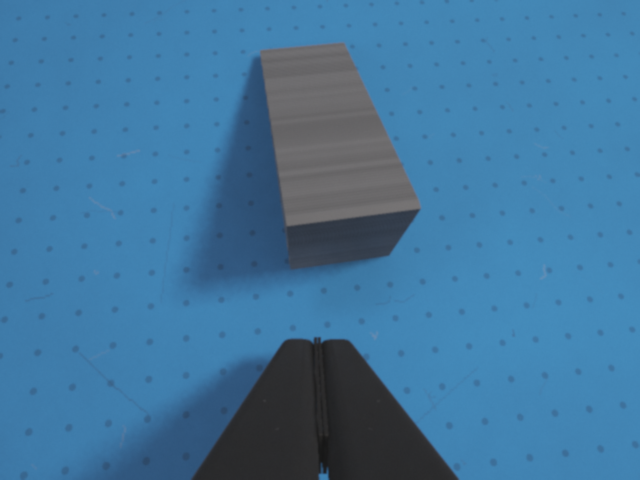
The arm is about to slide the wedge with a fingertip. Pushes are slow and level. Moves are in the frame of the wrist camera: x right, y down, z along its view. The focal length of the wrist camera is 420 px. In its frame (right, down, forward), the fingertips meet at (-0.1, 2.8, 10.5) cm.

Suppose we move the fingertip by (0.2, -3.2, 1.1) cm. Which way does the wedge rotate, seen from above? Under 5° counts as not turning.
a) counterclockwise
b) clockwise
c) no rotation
c

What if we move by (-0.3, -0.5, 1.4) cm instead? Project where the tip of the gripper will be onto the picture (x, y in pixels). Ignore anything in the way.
(305, 319)
